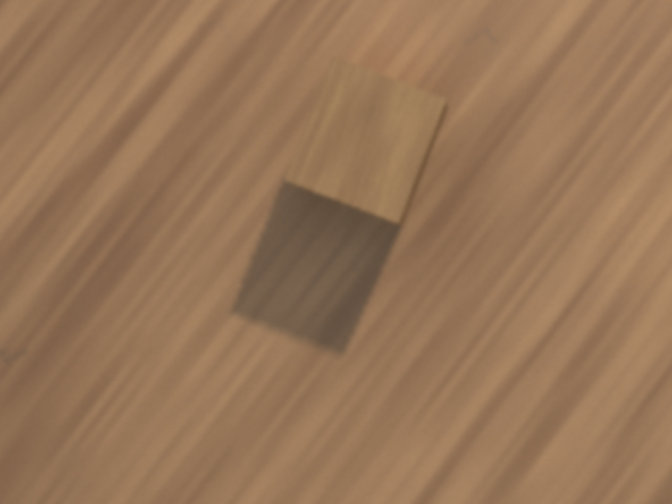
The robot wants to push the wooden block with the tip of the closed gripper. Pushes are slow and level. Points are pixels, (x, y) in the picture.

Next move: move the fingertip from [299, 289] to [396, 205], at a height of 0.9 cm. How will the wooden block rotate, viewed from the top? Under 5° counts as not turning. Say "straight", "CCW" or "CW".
CCW
